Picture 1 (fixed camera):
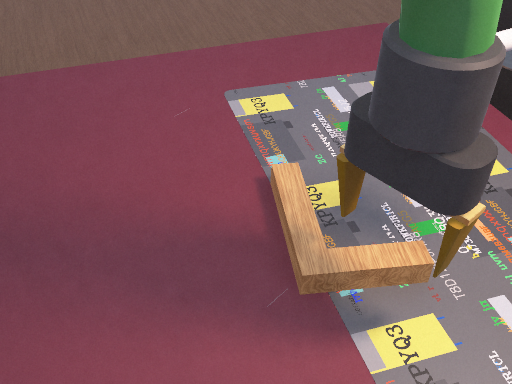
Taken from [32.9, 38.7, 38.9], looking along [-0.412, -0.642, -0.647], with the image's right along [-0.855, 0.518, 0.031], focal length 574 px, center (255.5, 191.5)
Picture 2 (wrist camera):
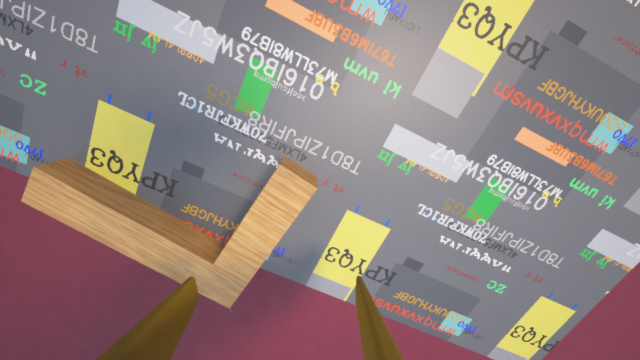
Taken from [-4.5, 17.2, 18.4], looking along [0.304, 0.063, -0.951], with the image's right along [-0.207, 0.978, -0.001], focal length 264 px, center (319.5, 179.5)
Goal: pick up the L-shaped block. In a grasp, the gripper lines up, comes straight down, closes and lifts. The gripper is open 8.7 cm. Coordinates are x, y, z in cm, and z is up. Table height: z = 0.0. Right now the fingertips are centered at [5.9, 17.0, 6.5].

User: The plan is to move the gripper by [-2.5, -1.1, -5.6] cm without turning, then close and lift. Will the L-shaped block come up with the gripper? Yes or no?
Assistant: Yes
